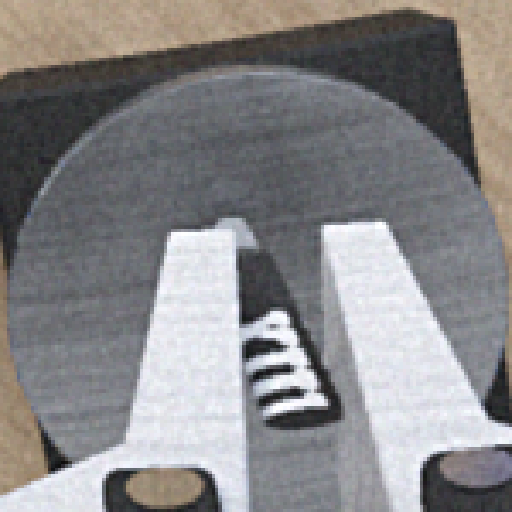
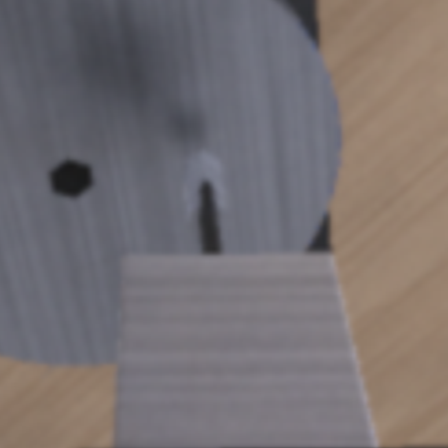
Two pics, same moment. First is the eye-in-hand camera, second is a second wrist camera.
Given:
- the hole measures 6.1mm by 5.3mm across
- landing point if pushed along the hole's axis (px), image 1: [229, 226]

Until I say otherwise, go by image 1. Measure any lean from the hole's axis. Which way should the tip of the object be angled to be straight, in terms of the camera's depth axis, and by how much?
Away from the camera, 7°

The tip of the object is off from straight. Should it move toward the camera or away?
away

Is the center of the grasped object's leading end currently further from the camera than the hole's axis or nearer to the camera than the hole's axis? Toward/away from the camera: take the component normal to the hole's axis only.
nearer

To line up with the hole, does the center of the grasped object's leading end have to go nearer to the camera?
no
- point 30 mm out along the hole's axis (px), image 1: [277, 432]

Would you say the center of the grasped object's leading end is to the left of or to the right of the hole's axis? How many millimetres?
0.7 mm left
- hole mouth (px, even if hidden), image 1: [258, 343]
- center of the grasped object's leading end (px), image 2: [202, 167]
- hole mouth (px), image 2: [71, 179]
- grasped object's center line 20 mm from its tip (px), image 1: [256, 297]
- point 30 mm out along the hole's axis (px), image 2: [96, 325]
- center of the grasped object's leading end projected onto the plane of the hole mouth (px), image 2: [195, 147]
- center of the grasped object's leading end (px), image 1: [230, 235]
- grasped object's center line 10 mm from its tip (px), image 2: [207, 216]

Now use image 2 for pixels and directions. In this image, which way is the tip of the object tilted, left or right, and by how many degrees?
Right, 7 degrees

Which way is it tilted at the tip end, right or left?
right
